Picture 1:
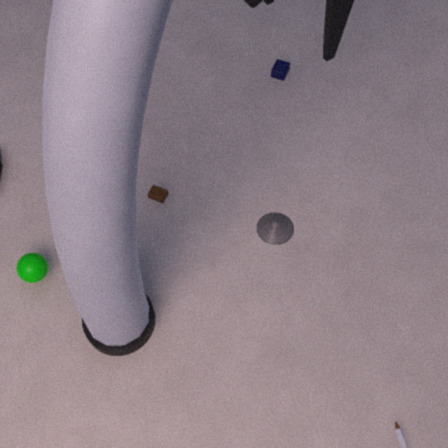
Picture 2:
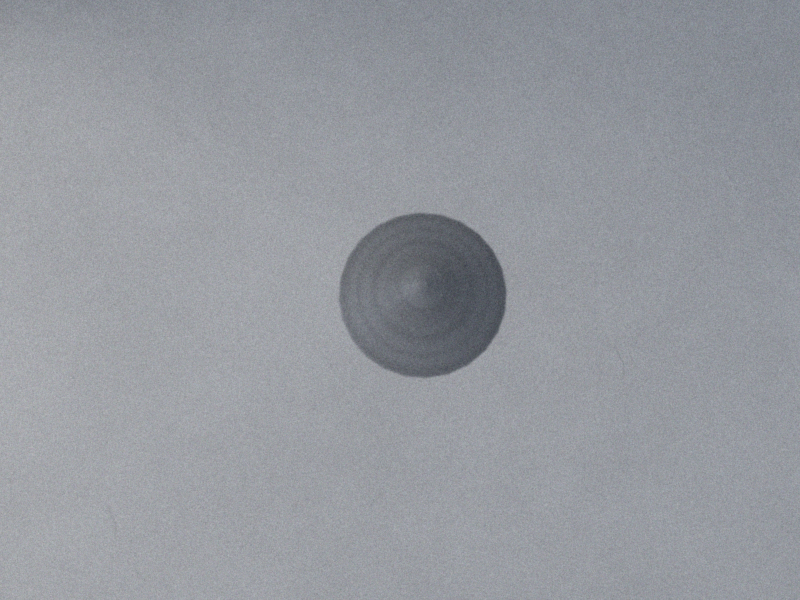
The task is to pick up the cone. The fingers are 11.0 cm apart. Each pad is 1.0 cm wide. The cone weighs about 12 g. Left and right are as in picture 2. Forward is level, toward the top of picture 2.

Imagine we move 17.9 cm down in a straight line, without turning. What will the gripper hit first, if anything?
Nothing
